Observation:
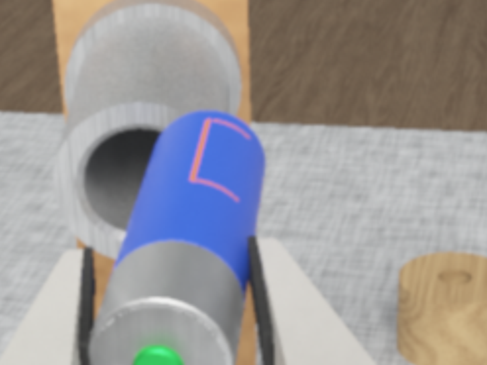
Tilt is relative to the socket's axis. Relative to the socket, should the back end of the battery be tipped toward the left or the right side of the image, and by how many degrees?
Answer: Toward the right side, 5.2 degrees

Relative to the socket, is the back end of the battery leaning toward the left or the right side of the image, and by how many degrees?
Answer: Toward the left side, 5.2 degrees

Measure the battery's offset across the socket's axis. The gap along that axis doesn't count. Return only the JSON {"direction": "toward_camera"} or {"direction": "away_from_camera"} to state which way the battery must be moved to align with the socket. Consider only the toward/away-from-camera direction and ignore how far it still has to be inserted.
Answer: {"direction": "away_from_camera"}

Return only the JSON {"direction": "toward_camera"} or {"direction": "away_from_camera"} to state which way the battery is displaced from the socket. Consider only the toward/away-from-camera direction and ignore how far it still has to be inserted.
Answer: {"direction": "toward_camera"}

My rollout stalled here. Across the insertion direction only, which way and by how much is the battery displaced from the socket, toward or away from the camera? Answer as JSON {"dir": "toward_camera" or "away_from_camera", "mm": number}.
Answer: {"dir": "toward_camera", "mm": 6.9}

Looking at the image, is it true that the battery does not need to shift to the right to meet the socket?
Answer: Yes
